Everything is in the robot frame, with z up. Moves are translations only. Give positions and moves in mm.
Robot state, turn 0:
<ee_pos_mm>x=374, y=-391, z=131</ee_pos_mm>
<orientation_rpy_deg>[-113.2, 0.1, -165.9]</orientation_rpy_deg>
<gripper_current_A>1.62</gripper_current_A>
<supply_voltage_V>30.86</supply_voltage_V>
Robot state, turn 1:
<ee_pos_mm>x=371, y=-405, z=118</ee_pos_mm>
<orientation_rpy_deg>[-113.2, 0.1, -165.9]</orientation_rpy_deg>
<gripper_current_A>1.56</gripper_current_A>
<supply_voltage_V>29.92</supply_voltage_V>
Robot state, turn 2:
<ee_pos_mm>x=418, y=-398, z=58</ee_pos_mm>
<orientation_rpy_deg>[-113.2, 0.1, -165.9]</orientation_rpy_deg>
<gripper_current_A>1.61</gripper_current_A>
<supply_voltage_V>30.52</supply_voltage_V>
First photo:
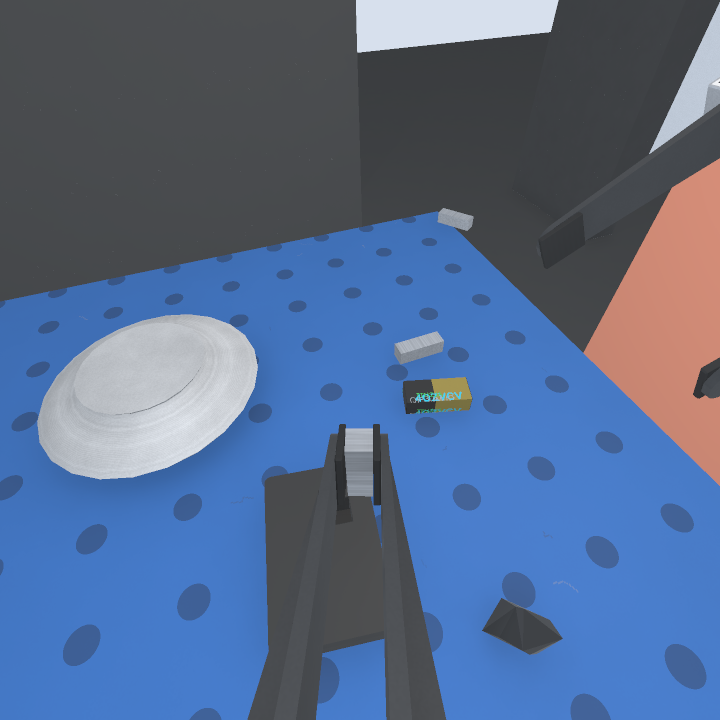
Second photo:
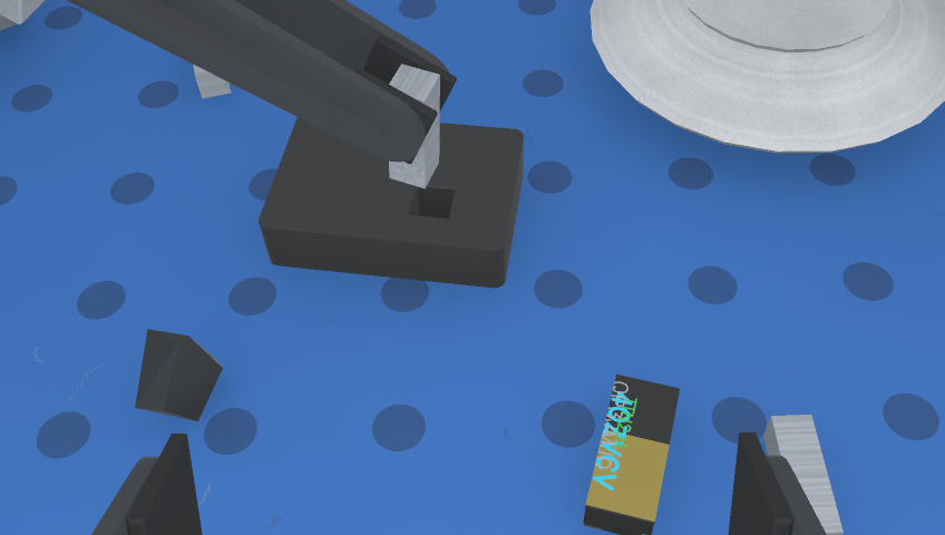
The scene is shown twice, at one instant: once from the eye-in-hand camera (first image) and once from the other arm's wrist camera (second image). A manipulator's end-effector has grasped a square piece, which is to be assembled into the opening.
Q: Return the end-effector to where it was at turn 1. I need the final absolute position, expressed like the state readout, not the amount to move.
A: x=371, y=-405, z=118
